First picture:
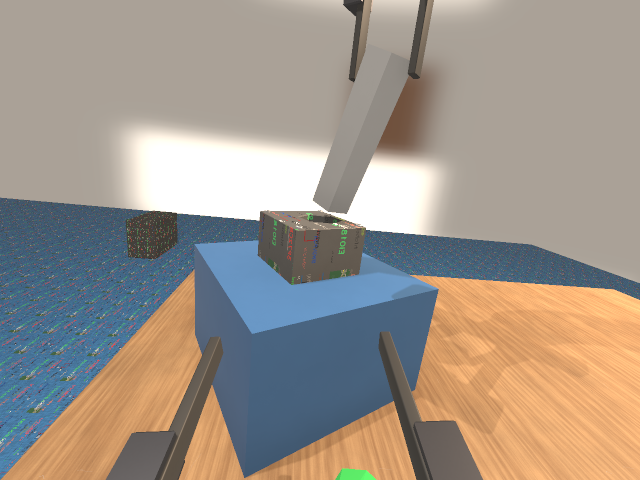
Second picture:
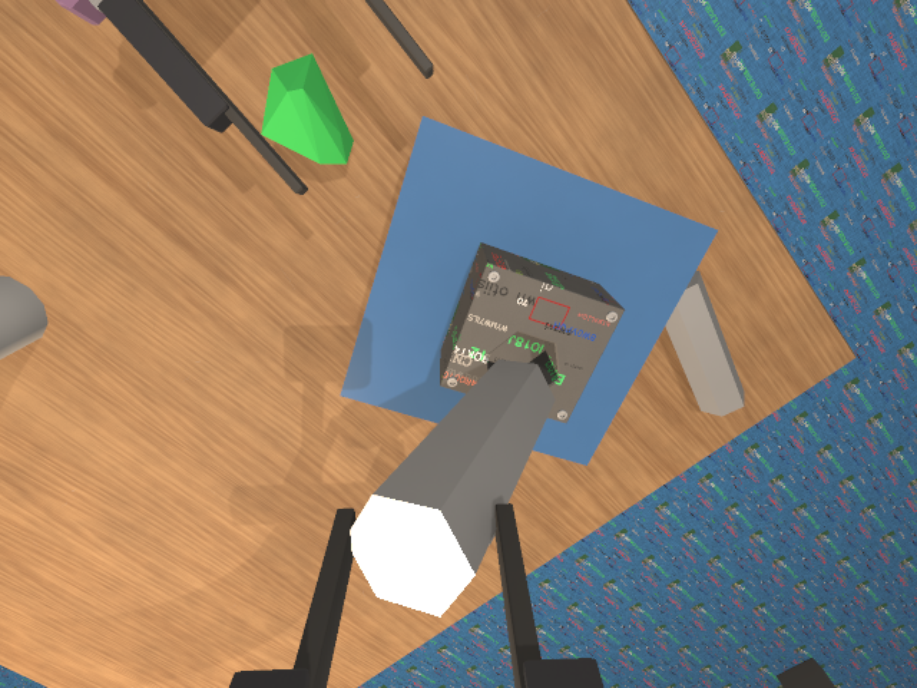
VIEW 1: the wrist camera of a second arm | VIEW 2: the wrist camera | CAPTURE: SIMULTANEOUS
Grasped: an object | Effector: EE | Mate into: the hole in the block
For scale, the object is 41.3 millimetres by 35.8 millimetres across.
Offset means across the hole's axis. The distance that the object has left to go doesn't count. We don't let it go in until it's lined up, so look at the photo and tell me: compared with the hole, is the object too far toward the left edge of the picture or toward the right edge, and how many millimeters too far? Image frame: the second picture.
Toward the left edge, 8 mm

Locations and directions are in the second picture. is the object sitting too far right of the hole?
no

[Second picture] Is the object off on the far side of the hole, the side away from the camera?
Yes

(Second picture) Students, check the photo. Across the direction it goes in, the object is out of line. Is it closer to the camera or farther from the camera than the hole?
Farther

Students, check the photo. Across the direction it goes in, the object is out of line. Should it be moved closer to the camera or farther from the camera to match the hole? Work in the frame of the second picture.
Closer

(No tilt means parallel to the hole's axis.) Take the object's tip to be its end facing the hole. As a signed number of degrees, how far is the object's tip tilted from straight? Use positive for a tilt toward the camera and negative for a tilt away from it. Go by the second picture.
-14°

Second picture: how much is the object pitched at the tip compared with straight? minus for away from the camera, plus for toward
-14°

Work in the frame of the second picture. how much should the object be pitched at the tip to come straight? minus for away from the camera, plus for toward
+14°

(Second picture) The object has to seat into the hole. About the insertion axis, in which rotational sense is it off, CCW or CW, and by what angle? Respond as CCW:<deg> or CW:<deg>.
CCW:20

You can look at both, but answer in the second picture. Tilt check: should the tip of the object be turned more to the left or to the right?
left
